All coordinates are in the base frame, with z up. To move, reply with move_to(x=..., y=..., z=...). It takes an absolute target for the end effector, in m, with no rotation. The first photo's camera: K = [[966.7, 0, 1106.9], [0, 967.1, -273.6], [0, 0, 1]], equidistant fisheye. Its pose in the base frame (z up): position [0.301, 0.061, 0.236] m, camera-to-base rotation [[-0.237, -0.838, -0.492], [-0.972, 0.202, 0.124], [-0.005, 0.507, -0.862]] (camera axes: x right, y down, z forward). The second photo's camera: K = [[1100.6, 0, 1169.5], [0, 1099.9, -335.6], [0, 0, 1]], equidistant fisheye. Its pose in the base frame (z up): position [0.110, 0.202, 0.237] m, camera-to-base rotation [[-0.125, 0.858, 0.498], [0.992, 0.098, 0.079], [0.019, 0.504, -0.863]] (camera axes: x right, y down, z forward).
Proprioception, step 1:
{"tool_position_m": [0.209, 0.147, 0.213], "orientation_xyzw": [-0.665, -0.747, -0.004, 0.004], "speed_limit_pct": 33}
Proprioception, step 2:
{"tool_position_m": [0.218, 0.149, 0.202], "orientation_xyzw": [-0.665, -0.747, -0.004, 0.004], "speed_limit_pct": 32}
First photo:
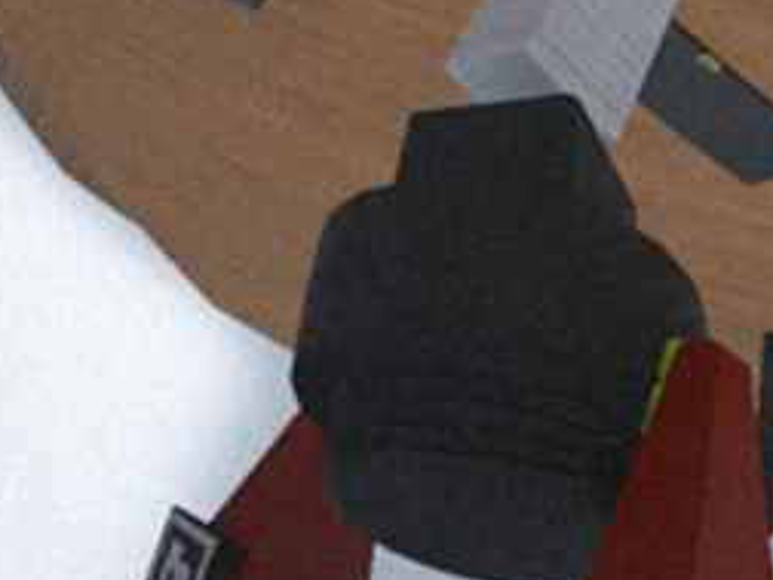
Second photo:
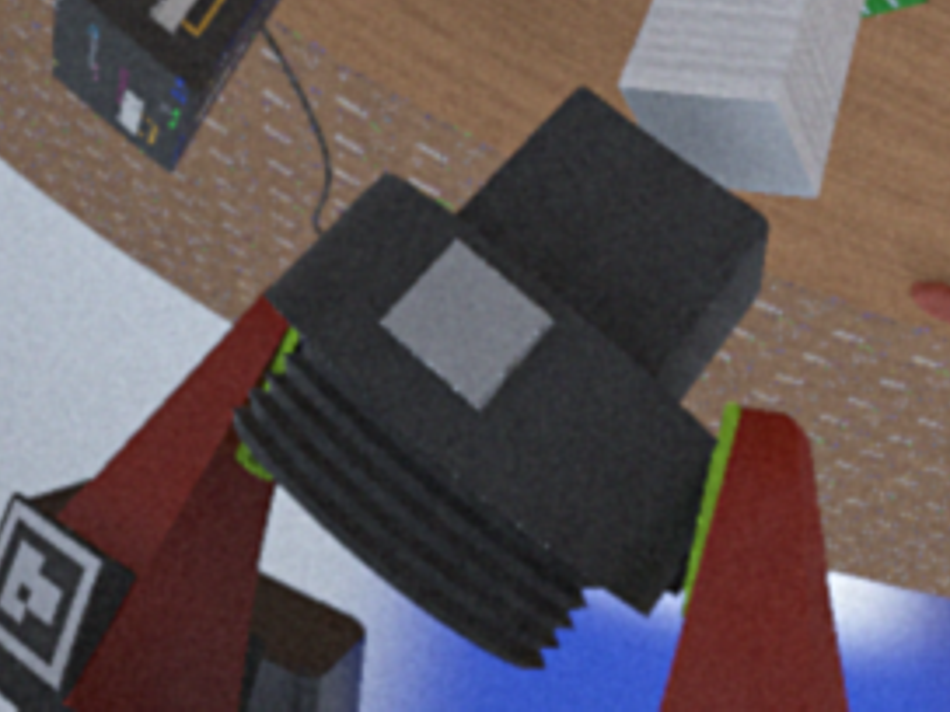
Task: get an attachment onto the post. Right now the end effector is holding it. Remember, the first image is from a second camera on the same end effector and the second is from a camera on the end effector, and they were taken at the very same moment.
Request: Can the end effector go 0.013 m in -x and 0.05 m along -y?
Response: move_to(x=0.205, y=0.099, z=0.202)
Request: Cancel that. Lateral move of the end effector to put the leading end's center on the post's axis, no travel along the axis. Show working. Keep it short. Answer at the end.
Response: Now at [0.218, 0.149, 0.202]
Move by [0.002, 0.003, 0.000]
x: 0.218 + 0.002 = 0.220
y: 0.149 + 0.003 = 0.152
z: 0.202 + 0.000 = 0.202
Final answer: move_to(x=0.220, y=0.152, z=0.202)
